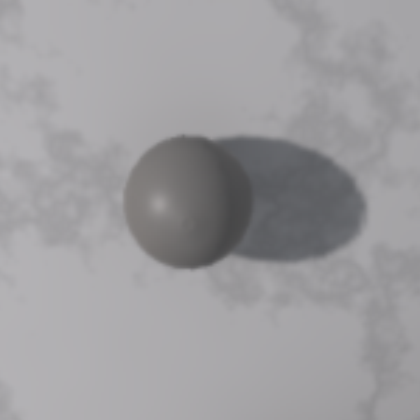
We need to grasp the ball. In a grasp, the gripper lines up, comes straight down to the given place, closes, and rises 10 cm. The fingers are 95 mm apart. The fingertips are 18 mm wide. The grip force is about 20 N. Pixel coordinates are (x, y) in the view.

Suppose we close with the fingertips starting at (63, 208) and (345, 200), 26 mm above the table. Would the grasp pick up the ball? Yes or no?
Yes
